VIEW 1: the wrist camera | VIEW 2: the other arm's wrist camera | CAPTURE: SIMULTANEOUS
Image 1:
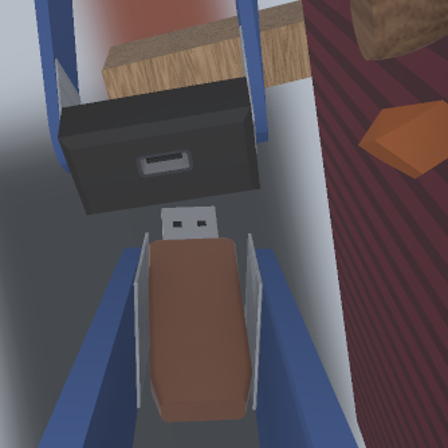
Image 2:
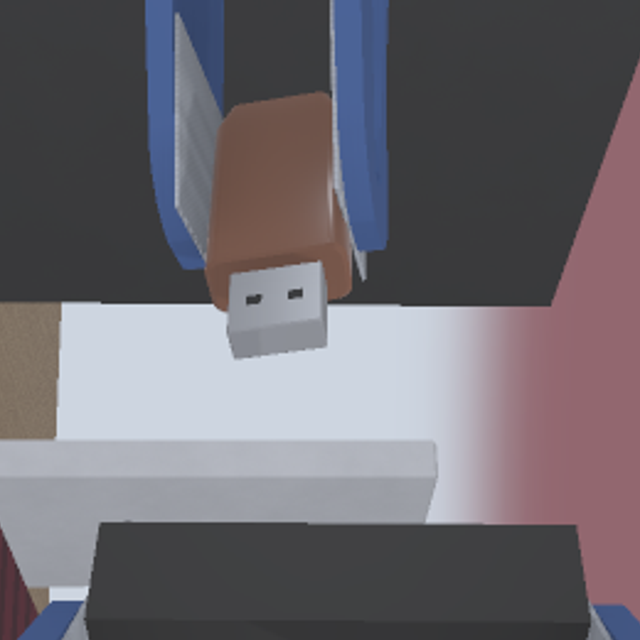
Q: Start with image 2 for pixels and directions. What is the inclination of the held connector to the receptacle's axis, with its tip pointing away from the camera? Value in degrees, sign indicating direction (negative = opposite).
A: 0
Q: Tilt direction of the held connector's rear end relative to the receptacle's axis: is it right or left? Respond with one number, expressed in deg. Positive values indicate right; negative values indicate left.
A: -1
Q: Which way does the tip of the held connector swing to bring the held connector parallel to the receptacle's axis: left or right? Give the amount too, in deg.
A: 1 degree left
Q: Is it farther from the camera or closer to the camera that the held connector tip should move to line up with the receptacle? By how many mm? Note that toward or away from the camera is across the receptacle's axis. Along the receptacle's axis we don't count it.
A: 9.2 mm farther
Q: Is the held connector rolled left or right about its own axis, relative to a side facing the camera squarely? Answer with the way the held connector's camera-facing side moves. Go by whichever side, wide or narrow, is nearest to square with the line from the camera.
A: left
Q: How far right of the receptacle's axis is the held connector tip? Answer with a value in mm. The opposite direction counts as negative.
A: -7.1
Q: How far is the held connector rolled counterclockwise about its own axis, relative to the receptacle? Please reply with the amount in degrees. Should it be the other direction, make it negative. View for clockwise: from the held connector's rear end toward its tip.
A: -9
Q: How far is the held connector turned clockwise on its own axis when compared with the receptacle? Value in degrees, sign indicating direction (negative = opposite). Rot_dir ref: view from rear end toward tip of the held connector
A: 9
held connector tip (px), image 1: (188, 213)
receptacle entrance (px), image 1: (164, 163)
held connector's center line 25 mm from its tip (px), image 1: (194, 297)
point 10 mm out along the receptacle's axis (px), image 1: (165, 188)
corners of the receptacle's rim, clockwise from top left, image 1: (139, 159), (186, 152), (189, 167), (143, 174)
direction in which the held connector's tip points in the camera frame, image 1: [-0.04, -0.75, 0.65]
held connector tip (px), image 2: (277, 340)
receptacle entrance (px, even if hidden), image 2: (330, 579)
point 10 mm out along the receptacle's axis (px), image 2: (331, 517)
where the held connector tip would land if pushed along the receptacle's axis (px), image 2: (268, 521)
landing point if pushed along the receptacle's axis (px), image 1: (183, 130)
